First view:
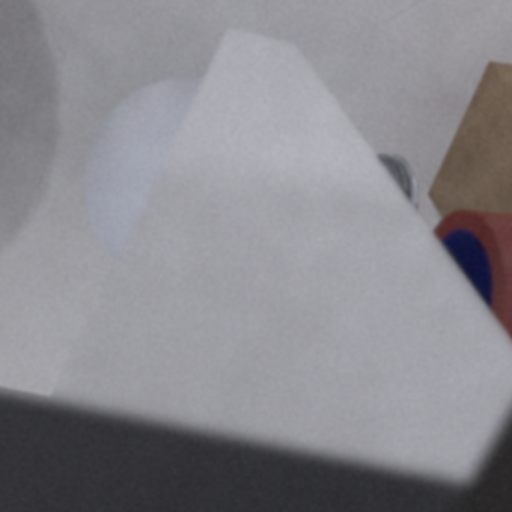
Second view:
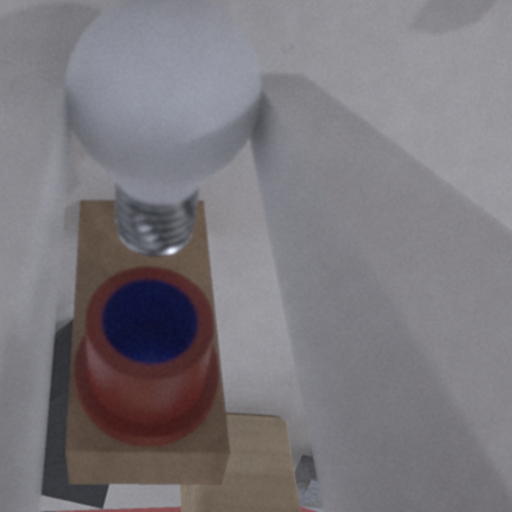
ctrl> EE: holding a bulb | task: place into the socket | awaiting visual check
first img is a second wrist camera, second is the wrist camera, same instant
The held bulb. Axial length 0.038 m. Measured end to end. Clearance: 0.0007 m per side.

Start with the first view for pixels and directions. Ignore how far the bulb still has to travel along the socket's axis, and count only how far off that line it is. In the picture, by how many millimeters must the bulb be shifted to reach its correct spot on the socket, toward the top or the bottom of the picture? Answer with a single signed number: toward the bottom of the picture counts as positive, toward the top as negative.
+9.3 mm
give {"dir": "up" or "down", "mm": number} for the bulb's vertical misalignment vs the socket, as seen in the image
{"dir": "up", "mm": 9.3}
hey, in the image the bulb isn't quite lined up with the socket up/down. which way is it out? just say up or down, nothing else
up
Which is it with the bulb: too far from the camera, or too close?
Too far from the camera, 10.6 mm.
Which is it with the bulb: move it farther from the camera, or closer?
Move it closer to the camera, 10.6 mm.
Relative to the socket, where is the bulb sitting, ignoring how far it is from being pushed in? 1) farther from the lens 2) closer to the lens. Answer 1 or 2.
1
